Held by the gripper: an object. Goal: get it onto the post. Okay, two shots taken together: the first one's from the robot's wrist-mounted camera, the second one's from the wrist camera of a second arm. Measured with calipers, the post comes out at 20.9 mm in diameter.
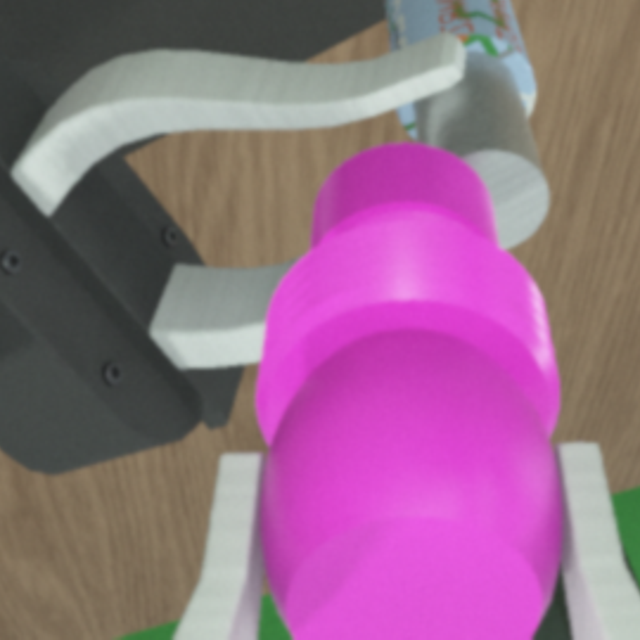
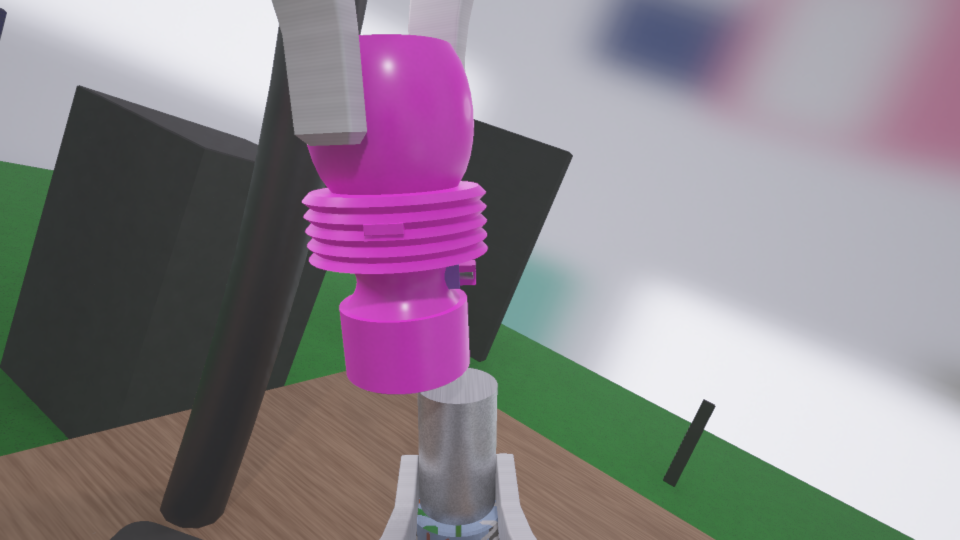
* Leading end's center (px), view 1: (403, 219)
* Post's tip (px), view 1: (487, 202)
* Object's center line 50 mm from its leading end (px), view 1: (410, 466)
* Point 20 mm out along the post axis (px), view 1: (503, 281)
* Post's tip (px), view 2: (457, 384)
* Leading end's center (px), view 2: (408, 364)
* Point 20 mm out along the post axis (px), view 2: (457, 310)
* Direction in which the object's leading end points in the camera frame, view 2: [0.04, 0.97, 0.25]
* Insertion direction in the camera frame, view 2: [-0.01, 0.97, 0.23]
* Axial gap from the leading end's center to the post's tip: 10.2 mm
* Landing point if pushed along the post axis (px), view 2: (409, 404)
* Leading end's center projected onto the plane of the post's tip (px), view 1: (399, 181)
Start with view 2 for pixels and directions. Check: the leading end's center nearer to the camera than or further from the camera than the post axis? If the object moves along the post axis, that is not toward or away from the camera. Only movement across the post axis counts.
Nearer
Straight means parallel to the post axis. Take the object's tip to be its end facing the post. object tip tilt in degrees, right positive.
2.6
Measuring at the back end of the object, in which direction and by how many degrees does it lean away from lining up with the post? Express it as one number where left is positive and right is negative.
+2.6°
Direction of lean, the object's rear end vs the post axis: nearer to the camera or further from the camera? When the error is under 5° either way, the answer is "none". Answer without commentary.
none
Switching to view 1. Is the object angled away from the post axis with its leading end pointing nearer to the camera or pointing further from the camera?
Further
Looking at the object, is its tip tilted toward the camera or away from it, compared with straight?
away
